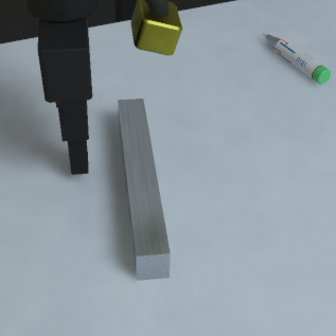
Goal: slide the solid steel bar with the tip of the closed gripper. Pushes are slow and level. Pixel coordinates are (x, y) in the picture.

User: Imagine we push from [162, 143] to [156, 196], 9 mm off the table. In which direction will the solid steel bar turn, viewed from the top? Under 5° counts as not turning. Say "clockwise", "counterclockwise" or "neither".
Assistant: neither
